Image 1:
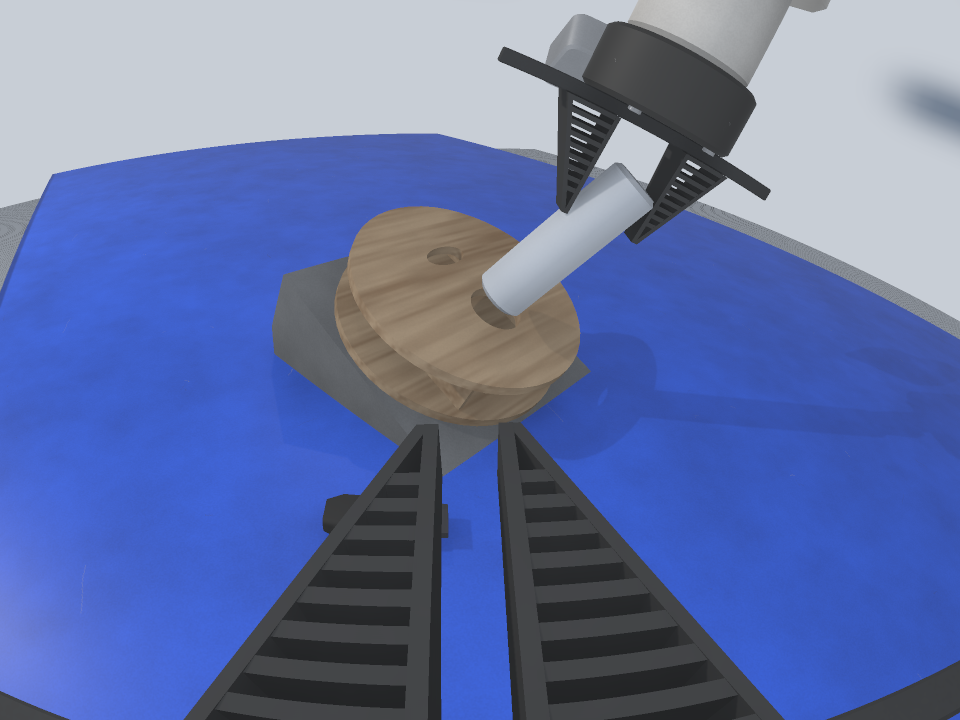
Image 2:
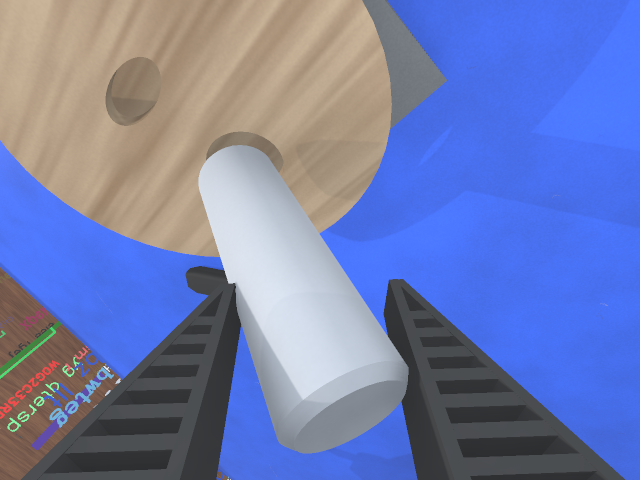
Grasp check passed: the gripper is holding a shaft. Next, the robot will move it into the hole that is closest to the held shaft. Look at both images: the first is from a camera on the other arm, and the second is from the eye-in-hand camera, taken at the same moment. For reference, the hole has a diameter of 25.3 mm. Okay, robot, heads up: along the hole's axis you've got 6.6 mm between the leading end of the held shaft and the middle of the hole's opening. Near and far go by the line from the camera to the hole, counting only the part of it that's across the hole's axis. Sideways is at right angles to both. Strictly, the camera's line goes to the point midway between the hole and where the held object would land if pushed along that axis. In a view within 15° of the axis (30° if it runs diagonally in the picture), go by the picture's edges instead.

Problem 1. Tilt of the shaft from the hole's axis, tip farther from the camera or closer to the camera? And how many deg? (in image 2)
Farther, 12°
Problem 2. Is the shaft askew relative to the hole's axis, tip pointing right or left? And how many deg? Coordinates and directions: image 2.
Left, 17°
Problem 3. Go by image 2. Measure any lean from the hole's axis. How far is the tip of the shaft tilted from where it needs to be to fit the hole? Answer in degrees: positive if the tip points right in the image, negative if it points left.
-17°
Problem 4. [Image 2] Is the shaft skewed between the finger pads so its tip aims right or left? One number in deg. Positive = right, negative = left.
-22
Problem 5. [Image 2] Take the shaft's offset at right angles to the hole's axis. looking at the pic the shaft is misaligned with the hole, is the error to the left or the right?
to the left
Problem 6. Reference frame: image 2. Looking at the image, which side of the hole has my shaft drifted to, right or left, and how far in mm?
Left, 2.2 mm
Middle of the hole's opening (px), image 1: (496, 308)
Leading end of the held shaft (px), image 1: (498, 296)
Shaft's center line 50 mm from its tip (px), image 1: (583, 225)
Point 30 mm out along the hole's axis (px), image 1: (527, 260)
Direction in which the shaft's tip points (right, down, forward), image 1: [-0.70, 0.55, 0.45]
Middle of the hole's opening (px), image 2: (245, 165)
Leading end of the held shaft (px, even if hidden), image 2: (237, 178)
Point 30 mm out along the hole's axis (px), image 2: (237, 232)
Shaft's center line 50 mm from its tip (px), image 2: (290, 289)
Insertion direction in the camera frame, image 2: [-0.06, -0.75, 0.66]
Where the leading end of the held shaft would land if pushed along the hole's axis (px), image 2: (238, 165)
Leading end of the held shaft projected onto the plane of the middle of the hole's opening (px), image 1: (491, 306)
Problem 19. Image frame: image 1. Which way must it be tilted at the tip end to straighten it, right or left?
right
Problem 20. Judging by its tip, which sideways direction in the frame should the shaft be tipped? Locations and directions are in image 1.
Right
